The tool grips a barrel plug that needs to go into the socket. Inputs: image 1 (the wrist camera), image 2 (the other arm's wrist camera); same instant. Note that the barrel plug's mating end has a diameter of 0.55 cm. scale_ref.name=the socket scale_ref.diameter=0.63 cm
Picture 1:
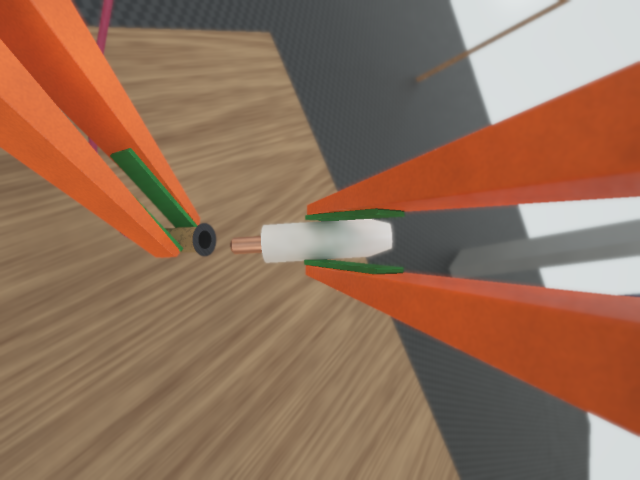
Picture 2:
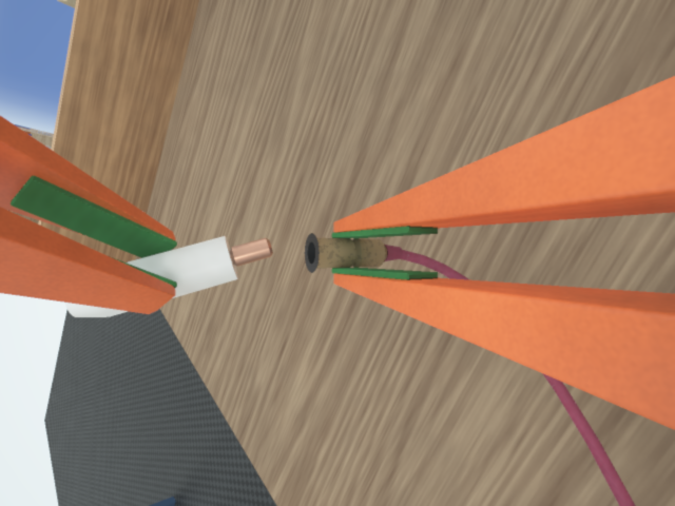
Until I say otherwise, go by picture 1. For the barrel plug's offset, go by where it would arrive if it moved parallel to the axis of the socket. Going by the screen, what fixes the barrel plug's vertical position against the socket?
Bring it higher
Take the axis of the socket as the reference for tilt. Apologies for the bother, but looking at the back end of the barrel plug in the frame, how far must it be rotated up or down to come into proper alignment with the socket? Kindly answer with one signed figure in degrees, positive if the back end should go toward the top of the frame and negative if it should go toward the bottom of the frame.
-3°
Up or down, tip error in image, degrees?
Down 3°
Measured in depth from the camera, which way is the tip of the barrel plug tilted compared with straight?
Toward the camera
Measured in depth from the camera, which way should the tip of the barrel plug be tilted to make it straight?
Away from the camera
